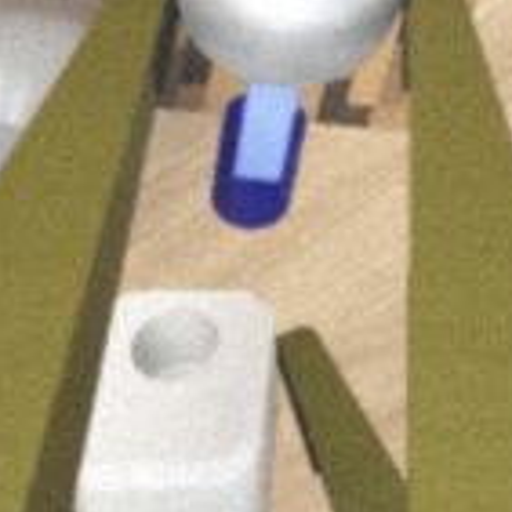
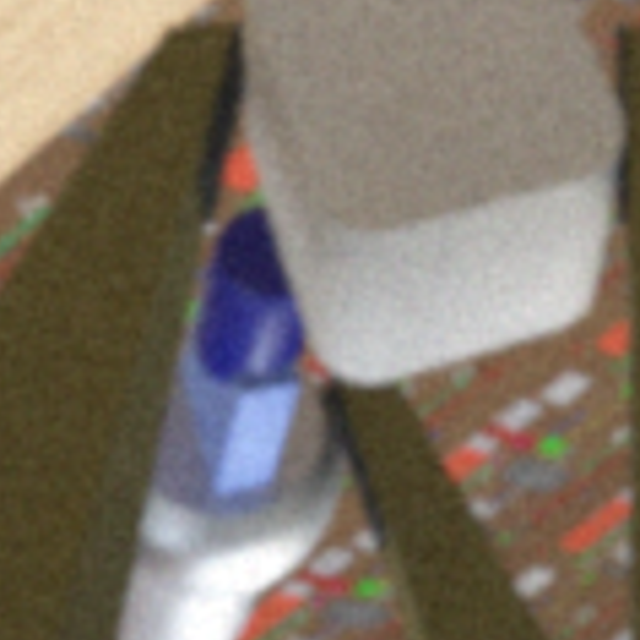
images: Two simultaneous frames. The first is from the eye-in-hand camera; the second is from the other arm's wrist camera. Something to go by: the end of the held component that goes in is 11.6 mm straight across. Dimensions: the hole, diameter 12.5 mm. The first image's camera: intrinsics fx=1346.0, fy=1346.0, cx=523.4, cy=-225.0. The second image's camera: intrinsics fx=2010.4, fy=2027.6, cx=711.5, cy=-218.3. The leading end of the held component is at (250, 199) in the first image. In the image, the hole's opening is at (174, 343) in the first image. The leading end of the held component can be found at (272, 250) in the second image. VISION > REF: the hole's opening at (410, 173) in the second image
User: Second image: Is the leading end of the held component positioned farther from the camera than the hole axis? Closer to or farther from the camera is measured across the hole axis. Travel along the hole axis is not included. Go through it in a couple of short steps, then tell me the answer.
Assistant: The second image: tip at (272, 250), hole at (410, 173)
The first image: tip at (250, 199), hole at (174, 343)
Let g be the gap along the axis, d the offset away from the second image's camera, and s the offset to the right in the second image
s ≈ -12.9 mm
In the second image it looks 8.0 mm out along the axis: 0.57 g - 0.82 d - 0.05 s = 8.0
In the first image it looks 16.7 mm out along the axis: 0.62 g + 0.79 d - 0.05 s = 16.7
Solving: g = 19.8 mm, d = 4.8 mm
=> yes

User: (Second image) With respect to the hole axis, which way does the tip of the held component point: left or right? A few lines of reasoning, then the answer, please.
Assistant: Tip at (272, 250)
50 mm back along its center line: (201, 507)
If it were straight, that would be at (276, 486)
The difference has a component of 72.9 px left
At about 8.81 px/mm, that's 72.9 / 8.81 = 8.3 mm
Its rear end leans asin(8.3 / 50) = 10° that way, so its tip points right
=> right

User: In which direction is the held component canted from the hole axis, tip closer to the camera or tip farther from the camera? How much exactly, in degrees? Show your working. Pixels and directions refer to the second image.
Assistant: Tip at (272, 250)
50 mm back along its center line: (201, 507)
If it were straight, that would be at (276, 486)
The difference has a component of 21.9 px closer to the camera
At about 8.26 px/mm, that's 21.9 / 8.26 = 2.7 mm
Its rear end leans asin(2.7 / 50) = 3° that way, so its tip points farther from the camera
=> farther, 3°

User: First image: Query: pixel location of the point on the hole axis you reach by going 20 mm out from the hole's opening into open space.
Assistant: (163, 248)

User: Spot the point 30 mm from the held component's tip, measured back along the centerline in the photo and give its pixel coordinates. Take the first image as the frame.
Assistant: (280, 42)

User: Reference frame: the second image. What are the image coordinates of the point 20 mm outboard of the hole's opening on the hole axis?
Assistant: (402, 289)

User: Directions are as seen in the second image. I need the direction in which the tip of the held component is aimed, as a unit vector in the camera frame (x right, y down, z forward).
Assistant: [0.30, -0.73, -0.61]

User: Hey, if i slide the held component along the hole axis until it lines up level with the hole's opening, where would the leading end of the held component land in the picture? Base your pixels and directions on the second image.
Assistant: (270, 131)

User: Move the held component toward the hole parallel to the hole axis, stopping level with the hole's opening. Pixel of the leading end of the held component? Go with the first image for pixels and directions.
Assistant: (256, 293)
